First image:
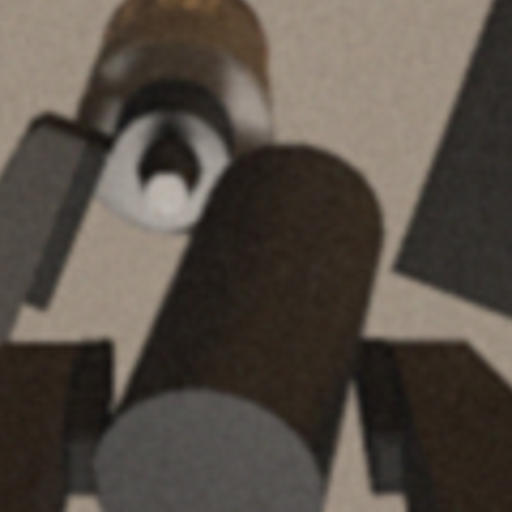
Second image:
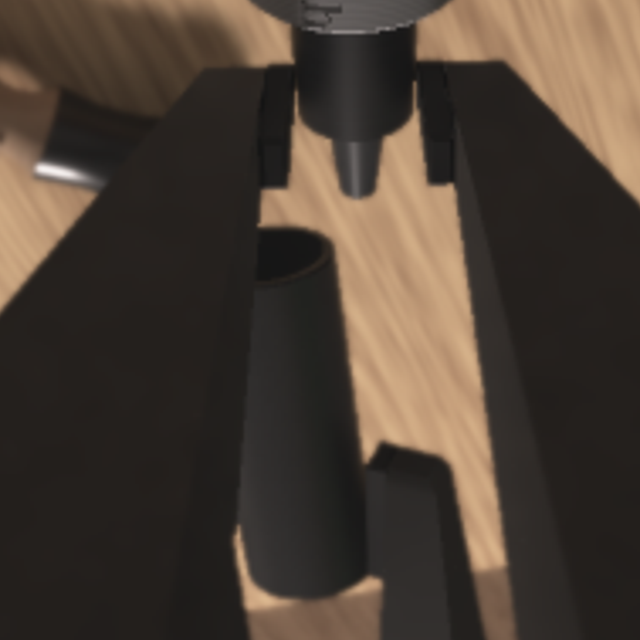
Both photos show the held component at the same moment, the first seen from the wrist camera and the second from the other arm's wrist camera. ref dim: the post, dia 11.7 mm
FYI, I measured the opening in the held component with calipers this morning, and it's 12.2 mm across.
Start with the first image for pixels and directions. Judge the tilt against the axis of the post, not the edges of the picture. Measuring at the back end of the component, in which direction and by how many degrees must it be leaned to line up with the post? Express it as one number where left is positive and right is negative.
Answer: -10°
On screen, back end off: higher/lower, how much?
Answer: Lower, 11°
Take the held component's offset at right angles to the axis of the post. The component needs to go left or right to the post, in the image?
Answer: Left
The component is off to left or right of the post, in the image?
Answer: Right
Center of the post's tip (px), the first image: (166, 194)
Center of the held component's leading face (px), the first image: (294, 225)
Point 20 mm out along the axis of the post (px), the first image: (157, 259)
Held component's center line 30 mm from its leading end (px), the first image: (230, 421)
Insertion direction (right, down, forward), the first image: [-0.03, -0.23, 0.97]
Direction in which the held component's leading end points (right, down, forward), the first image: [0.14, -0.40, 0.90]
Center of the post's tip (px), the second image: (358, 188)
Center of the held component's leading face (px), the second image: (263, 254)
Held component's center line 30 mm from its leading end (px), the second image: (302, 500)
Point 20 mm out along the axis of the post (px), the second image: (362, 345)
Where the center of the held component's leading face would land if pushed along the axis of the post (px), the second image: (256, 164)
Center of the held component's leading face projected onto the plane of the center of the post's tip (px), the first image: (290, 191)
